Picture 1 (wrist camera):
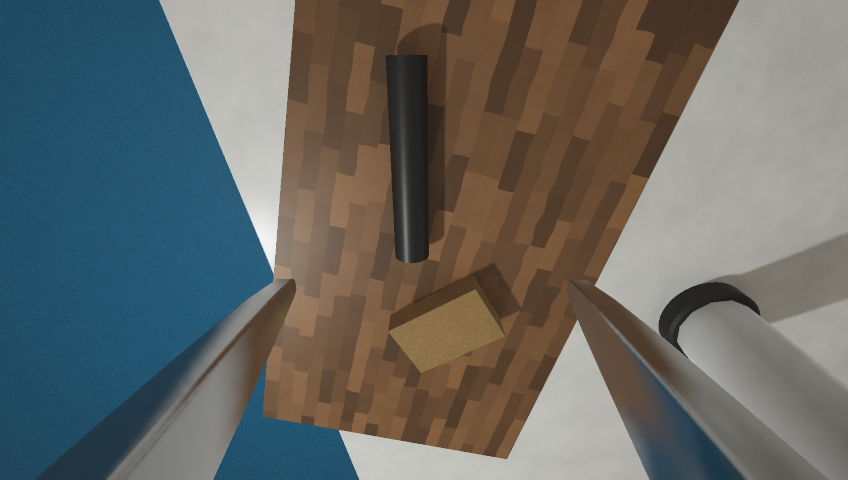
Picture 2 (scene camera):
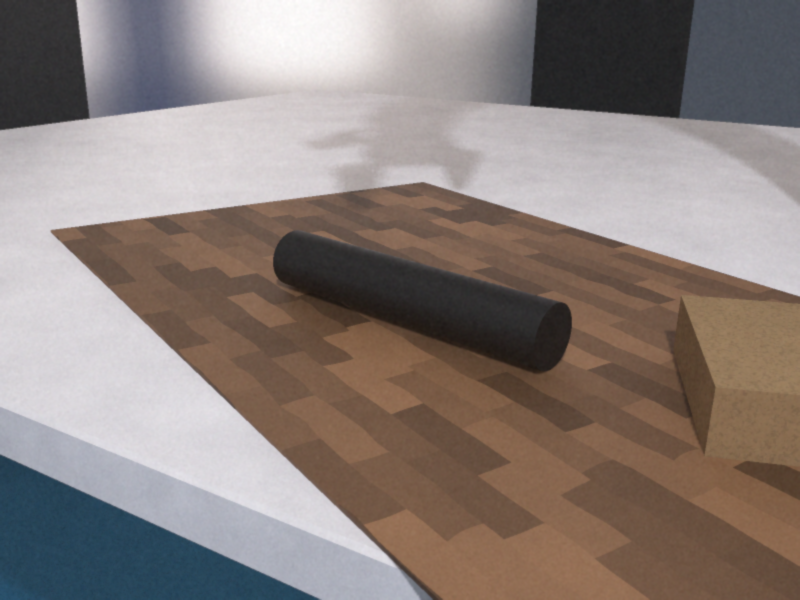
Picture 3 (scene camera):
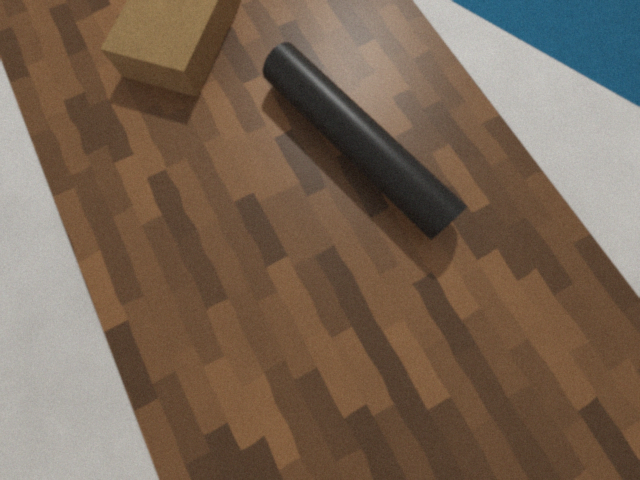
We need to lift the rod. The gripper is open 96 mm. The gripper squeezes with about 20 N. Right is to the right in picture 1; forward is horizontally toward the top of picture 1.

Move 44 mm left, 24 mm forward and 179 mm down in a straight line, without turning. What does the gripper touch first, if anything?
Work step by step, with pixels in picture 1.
Path of the gripper's tip: (430, 285) to (372, 128)
Height above the table: 224 mm to 45 mm
Nothing is in the way.
Answer: Nothing
